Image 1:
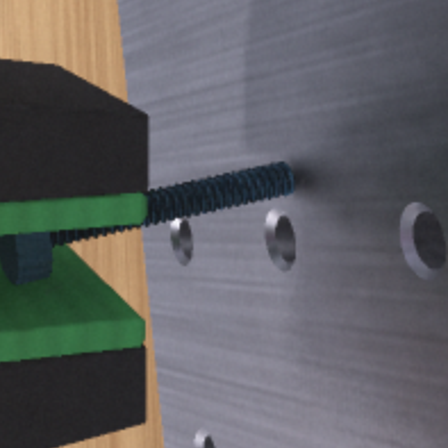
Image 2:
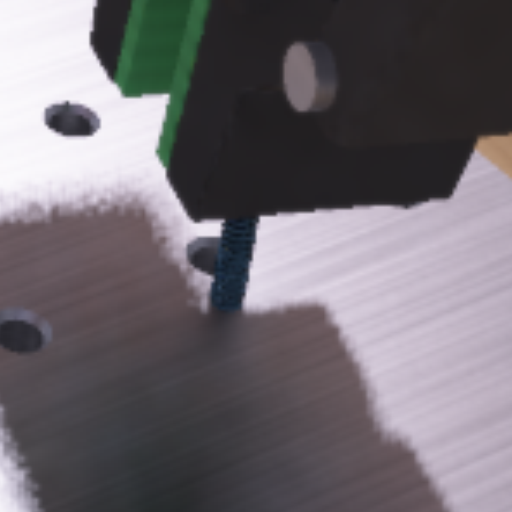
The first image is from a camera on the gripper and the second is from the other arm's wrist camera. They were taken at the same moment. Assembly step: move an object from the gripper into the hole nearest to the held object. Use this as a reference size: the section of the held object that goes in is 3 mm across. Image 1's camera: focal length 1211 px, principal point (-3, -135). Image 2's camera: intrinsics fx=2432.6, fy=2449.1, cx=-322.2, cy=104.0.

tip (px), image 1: (287, 177)
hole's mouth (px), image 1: (280, 239)
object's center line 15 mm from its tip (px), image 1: (127, 212)
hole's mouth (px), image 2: (216, 256)
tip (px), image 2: (226, 302)
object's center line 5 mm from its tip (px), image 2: (235, 253)
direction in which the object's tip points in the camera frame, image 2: [-0.03, 0.86, 0.51]
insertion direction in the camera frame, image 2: [-0.05, 0.79, 0.61]
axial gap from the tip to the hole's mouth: 0 mm
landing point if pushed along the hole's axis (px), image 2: (225, 305)
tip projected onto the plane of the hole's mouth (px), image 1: (290, 177)
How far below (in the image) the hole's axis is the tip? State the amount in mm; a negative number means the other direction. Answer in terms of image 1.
-5
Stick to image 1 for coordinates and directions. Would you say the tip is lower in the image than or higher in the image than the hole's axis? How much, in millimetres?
higher, 5 mm
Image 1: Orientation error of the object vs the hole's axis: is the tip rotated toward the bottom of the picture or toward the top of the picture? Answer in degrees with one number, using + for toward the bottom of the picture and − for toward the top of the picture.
-7
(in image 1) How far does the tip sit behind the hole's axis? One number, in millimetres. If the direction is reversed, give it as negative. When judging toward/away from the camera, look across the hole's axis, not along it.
-3
